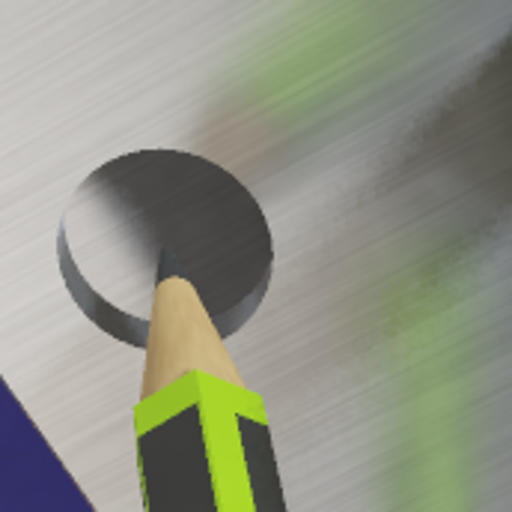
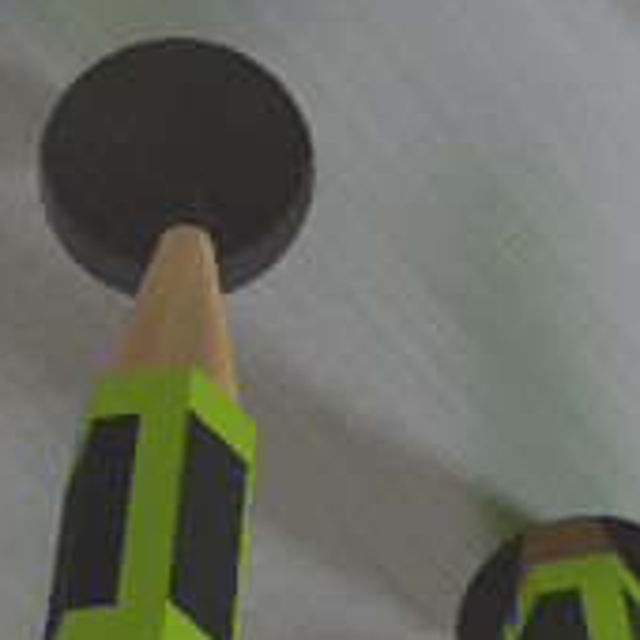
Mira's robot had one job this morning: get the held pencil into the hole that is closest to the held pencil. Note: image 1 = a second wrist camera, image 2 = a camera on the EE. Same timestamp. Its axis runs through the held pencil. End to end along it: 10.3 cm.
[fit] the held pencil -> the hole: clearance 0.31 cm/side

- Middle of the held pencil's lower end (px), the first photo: (166,254)
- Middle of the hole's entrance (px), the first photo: (165,253)
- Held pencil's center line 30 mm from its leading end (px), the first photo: (209,486)
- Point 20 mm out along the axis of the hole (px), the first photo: (144,373)
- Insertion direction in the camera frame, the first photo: [-0.02, -0.59, 0.81]
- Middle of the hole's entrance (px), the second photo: (176,173)
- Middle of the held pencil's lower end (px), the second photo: (192,190)
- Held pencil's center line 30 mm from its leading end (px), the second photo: (154,511)
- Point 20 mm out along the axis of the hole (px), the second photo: (180,318)
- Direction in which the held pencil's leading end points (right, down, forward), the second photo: [0.06, -0.72, 0.69]
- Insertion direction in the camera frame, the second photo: [-0.01, -0.59, 0.81]
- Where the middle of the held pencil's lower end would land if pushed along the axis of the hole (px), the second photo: (192,176)
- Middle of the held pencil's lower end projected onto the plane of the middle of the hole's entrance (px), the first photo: (168,242)

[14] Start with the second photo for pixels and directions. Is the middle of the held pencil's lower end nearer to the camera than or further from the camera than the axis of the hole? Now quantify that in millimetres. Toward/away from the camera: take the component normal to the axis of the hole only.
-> Further, 0.2 mm

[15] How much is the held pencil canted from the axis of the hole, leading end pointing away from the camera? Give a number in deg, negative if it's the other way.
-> -10

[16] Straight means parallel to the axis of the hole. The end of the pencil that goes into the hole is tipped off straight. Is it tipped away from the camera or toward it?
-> toward
